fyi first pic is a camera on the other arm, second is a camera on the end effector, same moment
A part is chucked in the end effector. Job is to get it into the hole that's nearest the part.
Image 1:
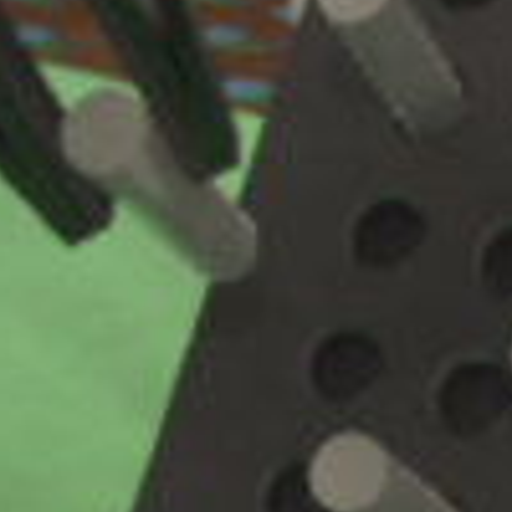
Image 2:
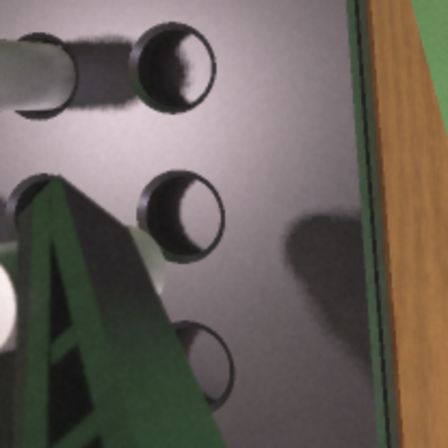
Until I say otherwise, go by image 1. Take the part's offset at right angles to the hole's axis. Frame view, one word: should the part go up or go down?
down
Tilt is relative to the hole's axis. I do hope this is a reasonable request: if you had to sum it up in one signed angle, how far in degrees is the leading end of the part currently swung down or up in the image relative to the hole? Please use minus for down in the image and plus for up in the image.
+2°
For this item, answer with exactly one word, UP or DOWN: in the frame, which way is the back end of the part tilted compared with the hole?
DOWN
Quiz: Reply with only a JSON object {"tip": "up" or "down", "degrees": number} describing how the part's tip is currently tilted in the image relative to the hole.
{"tip": "up", "degrees": 2}
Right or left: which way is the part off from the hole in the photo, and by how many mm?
Left, 3.4 mm
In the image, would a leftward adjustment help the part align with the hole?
No
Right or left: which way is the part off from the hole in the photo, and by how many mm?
Left, 3.4 mm
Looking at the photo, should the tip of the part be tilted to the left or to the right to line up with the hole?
To the right.
